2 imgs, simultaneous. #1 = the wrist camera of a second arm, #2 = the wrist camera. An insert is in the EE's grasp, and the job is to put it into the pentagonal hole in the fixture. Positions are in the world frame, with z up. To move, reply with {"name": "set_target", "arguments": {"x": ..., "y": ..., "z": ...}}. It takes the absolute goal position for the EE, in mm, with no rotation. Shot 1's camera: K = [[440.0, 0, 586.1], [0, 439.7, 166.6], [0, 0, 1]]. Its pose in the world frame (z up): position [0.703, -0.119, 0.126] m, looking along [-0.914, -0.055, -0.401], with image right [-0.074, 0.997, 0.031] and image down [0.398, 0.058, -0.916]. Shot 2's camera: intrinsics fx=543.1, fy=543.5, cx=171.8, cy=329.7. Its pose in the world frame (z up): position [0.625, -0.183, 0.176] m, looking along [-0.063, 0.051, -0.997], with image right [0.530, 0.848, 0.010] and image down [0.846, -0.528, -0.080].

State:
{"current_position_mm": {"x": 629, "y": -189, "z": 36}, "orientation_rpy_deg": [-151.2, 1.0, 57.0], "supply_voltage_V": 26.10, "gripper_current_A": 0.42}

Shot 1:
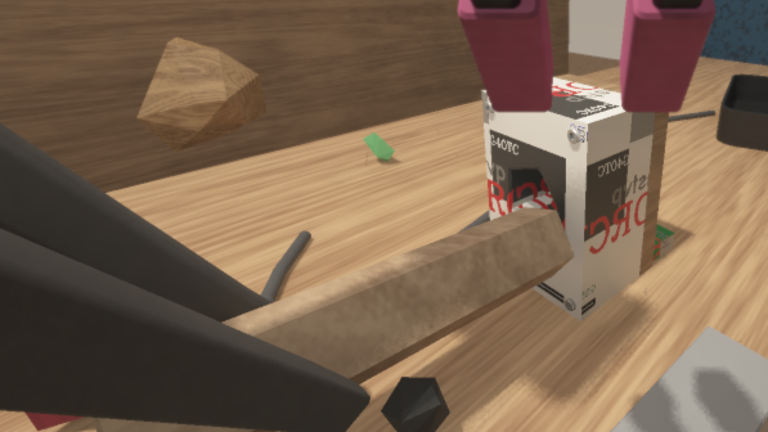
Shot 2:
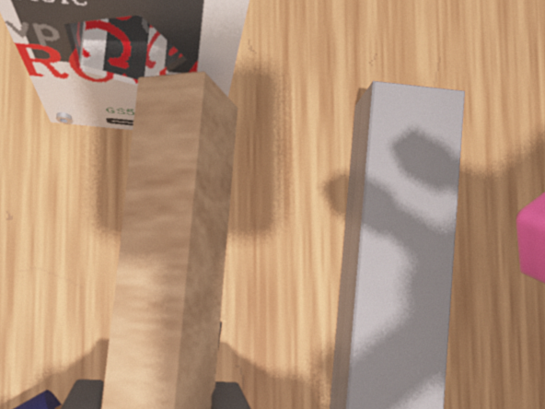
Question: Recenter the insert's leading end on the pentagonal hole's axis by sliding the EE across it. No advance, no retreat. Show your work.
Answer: Now at {"x": 629, "y": -189, "z": 36}
Move by {"x": -10, "y": -13, "z": 8}
x: 629 - 10 = 619
y: -189 - 13 = -202
z: 36 + 8 = 44
Answer: {"name": "set_target", "arguments": {"x": 619, "y": -202, "z": 44}}
